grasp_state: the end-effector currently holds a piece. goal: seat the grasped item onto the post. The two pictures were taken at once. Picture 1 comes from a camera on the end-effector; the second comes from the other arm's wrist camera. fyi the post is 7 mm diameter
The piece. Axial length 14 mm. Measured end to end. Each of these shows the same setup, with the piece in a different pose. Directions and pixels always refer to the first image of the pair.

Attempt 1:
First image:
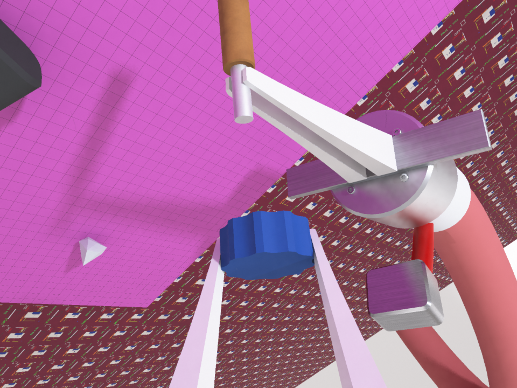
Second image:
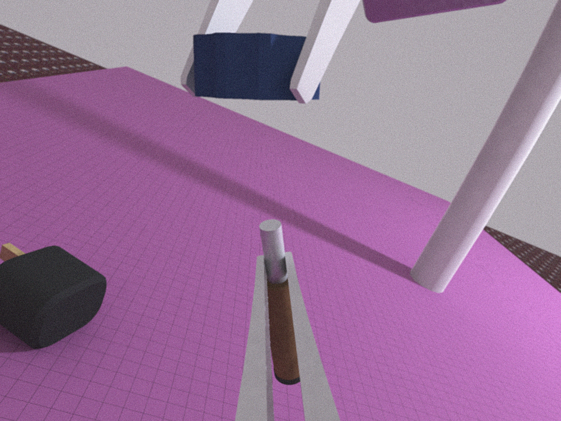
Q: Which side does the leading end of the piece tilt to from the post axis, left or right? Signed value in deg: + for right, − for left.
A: 0

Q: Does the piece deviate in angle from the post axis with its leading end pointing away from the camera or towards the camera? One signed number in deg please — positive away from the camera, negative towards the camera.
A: 14

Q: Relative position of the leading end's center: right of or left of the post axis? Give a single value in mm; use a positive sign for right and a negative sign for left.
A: 3.8

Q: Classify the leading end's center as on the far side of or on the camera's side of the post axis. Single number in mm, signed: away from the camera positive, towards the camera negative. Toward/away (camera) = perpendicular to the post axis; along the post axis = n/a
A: 2.8

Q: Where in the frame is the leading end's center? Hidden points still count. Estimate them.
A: [264, 229]

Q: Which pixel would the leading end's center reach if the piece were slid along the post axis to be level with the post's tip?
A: [254, 121]

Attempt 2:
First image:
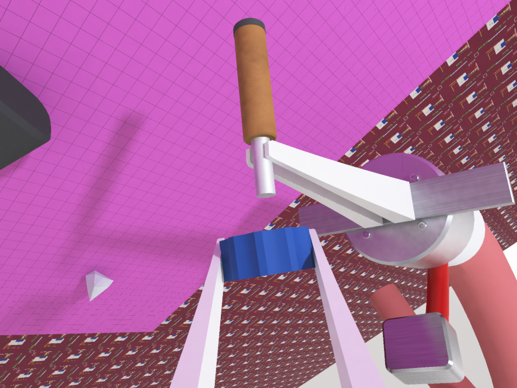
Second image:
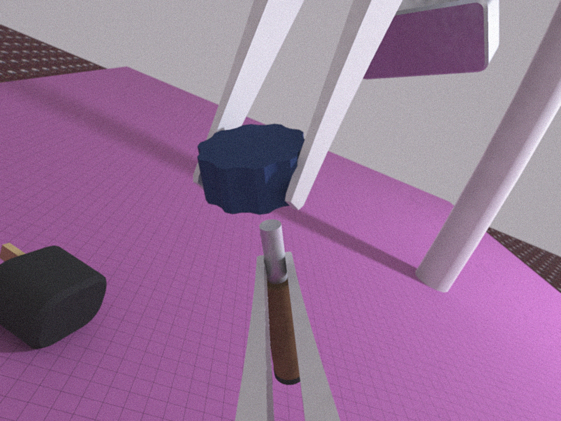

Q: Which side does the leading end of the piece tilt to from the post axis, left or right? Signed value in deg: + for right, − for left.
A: -3

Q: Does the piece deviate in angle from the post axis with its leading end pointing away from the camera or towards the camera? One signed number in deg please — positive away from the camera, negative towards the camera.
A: -2

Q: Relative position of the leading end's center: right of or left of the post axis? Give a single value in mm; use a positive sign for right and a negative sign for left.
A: -1.9

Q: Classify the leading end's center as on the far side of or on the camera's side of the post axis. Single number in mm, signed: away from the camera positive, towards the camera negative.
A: 1.2

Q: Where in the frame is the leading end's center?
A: [264, 235]

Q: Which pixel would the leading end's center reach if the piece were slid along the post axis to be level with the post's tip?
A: [260, 196]
